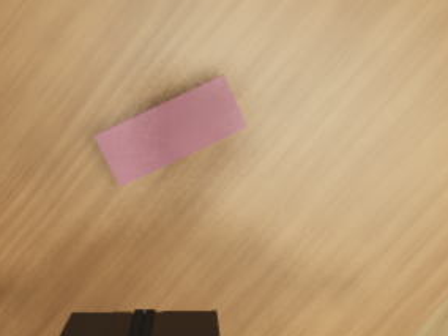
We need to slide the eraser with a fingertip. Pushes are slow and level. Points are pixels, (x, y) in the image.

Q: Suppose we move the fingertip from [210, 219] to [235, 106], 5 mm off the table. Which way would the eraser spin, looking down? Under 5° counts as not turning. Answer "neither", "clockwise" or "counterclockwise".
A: counterclockwise
